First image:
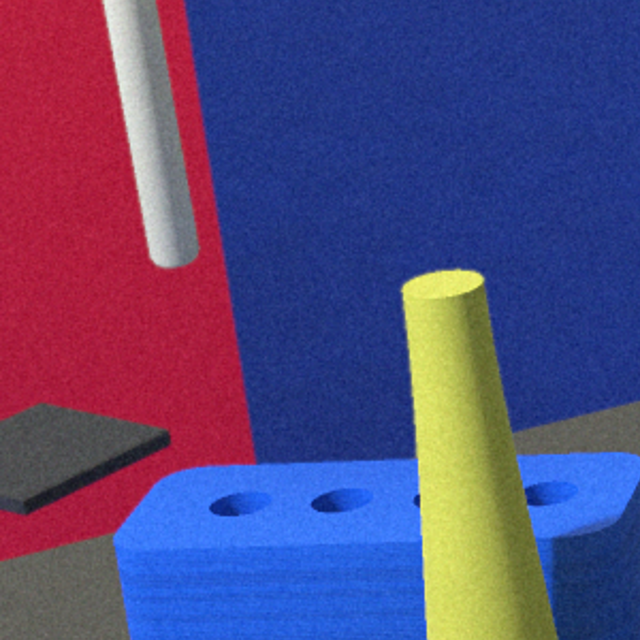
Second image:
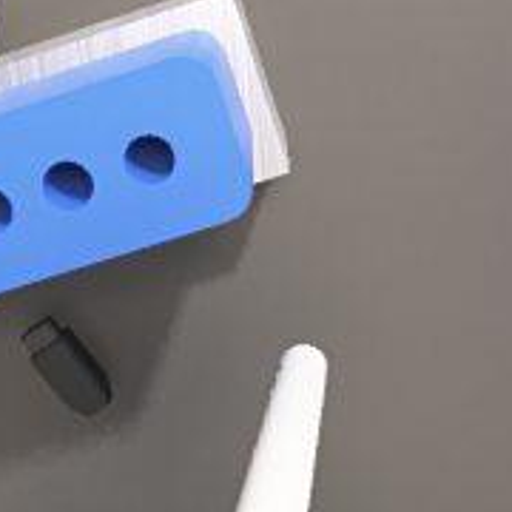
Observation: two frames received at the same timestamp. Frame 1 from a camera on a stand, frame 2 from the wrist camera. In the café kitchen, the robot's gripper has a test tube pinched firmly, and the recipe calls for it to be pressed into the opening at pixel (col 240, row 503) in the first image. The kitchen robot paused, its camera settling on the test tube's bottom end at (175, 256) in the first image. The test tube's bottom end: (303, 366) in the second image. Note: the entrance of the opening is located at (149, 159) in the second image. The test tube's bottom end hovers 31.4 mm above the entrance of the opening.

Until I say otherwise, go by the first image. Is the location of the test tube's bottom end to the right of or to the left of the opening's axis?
Left
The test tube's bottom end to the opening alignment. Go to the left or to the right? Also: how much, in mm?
4 mm right
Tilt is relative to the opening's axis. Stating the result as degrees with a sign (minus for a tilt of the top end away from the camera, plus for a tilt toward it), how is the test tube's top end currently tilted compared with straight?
+11°
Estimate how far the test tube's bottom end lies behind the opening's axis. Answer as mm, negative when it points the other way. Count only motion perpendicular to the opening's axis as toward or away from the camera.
43
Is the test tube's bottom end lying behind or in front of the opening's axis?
Behind
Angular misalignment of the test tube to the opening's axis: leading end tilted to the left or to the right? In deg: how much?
1° right
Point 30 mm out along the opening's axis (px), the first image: (214, 338)
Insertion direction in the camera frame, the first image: [0.08, 0.95, 0.31]
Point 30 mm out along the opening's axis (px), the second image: (132, 200)
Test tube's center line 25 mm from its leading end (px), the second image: (294, 411)
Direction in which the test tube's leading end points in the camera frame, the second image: [0.11, -0.12, 0.99]
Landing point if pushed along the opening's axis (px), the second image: (297, 302)
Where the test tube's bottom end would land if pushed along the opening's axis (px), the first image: (201, 420)
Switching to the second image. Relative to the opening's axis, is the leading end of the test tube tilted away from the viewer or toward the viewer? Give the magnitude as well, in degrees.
8° away
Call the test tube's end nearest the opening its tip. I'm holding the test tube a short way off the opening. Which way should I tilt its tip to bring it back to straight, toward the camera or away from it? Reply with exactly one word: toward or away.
toward
